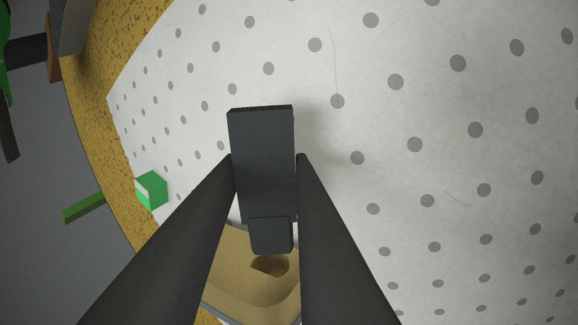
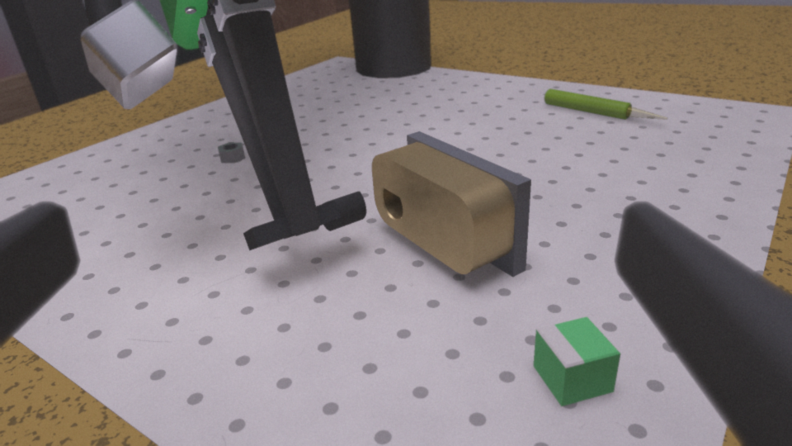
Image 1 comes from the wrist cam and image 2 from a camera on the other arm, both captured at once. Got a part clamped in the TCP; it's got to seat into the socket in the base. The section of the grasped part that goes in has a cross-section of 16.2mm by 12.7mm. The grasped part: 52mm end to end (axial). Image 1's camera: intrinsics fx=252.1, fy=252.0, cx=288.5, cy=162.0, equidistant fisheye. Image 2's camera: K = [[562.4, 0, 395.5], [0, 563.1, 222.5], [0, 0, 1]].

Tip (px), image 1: (272, 246)
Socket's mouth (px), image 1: (269, 264)
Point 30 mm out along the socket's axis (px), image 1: (261, 207)
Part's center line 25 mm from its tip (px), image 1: (266, 190)
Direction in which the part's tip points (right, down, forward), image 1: [0.04, 0.92, 0.39]
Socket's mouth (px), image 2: (391, 202)
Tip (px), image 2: (358, 202)
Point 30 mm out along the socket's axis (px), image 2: (336, 223)
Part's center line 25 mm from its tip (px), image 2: (309, 219)
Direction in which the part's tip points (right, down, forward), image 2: [0.84, -0.32, 0.45]
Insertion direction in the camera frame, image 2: [0.82, -0.33, 0.47]
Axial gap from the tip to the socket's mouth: 15.0 mm
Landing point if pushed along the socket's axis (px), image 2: (385, 192)
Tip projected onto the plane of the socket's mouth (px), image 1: (276, 273)
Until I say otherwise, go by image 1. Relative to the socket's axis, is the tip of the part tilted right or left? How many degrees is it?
Left, 1°
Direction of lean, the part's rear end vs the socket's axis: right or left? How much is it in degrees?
Right, 1°
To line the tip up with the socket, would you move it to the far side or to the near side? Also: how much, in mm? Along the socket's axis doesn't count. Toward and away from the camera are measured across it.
Far side, 5.8 mm
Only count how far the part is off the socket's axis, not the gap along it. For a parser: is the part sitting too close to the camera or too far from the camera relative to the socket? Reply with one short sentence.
It is too close to the camera.
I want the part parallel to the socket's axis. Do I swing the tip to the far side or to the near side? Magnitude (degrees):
Near side, 1°
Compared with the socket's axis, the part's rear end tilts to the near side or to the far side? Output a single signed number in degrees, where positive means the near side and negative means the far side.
1
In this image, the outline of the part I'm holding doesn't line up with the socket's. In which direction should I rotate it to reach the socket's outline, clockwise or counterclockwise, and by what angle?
Clockwise, 32°.
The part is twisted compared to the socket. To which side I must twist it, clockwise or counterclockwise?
Clockwise
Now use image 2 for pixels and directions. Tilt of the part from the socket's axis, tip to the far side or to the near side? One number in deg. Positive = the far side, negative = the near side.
-1
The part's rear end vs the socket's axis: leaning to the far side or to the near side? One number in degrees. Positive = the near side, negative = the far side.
-1
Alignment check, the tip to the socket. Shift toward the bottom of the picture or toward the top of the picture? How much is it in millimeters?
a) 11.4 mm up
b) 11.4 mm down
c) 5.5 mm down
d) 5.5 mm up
c
